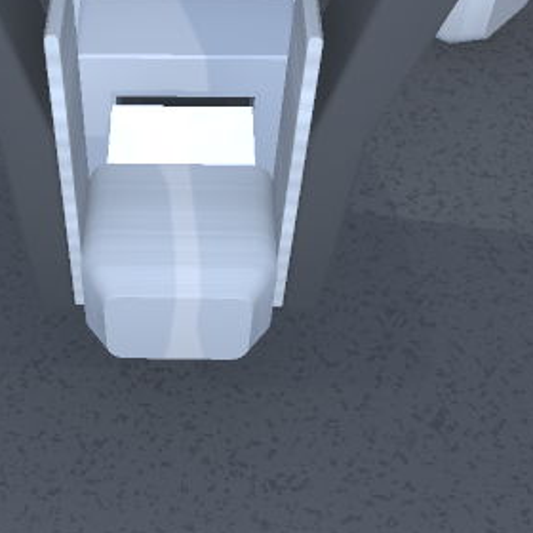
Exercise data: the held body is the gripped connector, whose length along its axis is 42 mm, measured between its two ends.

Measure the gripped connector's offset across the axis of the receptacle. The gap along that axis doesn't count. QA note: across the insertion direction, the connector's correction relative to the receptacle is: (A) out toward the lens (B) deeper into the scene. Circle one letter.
B
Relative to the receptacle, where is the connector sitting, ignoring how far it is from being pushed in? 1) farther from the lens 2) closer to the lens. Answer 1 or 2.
2
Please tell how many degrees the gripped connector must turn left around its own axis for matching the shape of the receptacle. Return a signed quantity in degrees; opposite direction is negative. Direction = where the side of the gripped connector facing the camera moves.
0
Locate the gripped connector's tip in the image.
(181, 136)
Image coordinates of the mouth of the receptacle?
(184, 128)
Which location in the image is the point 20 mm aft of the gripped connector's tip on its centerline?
(180, 221)
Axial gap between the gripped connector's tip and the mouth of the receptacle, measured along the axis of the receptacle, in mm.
7 mm
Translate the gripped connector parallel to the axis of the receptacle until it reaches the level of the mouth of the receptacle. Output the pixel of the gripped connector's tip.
(182, 110)
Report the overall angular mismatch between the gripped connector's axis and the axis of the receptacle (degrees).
0 degrees
